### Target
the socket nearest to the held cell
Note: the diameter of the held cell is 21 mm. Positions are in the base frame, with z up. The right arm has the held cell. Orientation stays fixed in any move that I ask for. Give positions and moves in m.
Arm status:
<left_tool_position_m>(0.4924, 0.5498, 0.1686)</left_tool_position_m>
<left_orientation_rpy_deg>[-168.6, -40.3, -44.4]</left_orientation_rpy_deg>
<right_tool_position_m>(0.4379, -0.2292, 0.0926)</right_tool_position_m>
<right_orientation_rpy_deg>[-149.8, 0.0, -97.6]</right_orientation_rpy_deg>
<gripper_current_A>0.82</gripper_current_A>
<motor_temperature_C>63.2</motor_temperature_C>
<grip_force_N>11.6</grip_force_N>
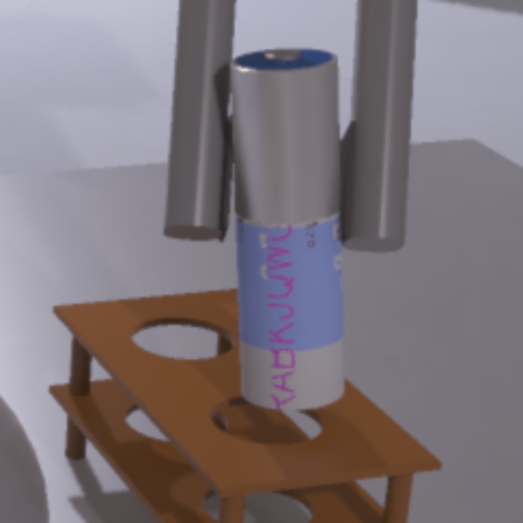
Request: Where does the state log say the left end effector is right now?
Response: (0.4924, 0.5498, 0.1686)
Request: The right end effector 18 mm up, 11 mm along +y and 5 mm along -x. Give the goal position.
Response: (0.4329, -0.2182, 0.1106)
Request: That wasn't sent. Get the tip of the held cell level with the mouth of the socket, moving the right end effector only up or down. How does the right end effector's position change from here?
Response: (0.0000, 0.0000, -0.0040)
